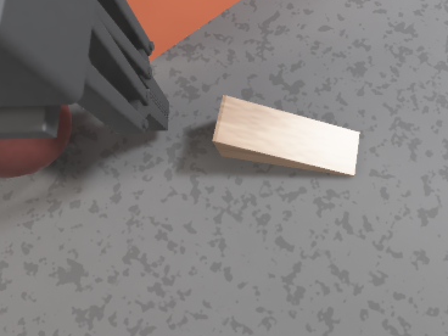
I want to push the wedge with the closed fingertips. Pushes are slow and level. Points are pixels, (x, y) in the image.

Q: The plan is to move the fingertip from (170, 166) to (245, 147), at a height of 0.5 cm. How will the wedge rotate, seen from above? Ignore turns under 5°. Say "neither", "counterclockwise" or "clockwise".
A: neither
